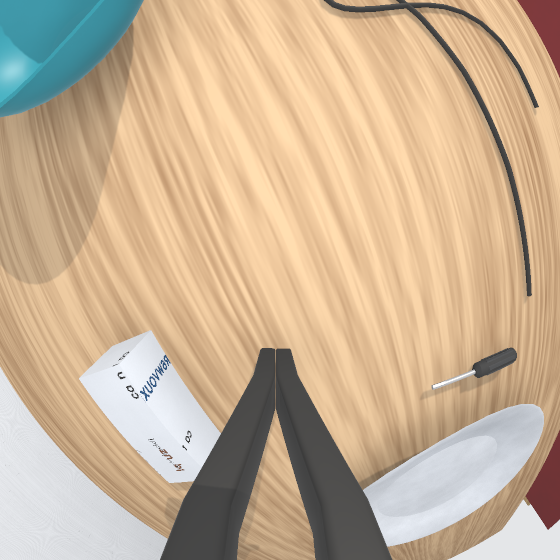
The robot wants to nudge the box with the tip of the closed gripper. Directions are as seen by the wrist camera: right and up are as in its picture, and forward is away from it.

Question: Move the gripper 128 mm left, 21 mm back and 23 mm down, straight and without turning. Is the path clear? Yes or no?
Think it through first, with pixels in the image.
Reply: Path of the gripper's tip: (275, 366) to (65, 393)
Height above the table: 7 mm to 31 mm
After 48 mm, a finger hits the box at (160, 421).
Answer: No
